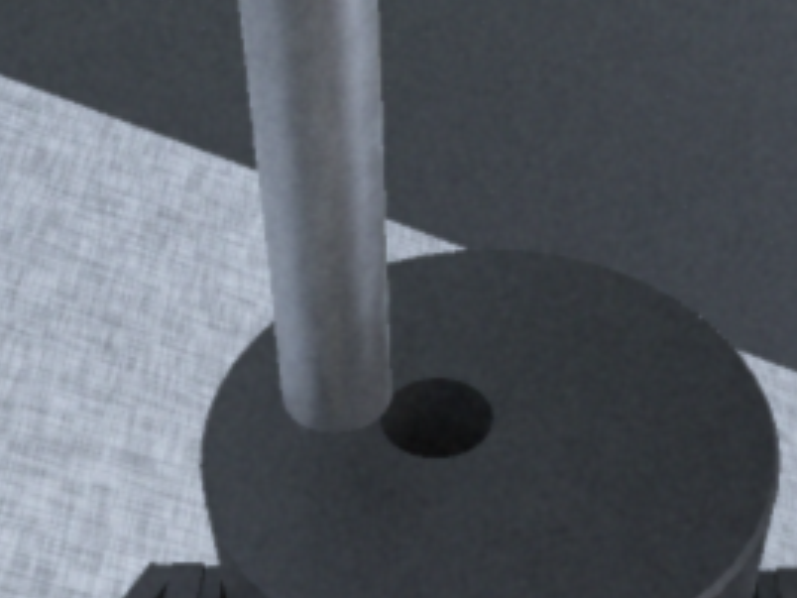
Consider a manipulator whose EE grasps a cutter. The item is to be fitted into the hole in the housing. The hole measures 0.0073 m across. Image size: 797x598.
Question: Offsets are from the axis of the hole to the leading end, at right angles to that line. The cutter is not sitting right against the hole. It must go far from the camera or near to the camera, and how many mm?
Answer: Far from the camera, by 1.7 mm.
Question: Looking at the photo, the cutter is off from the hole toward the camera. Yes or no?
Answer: Yes
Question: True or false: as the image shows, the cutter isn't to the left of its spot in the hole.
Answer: False
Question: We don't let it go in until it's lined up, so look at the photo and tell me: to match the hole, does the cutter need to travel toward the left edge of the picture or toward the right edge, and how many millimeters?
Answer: Toward the right edge, 6.2 mm
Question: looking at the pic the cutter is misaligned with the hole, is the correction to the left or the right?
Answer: to the right
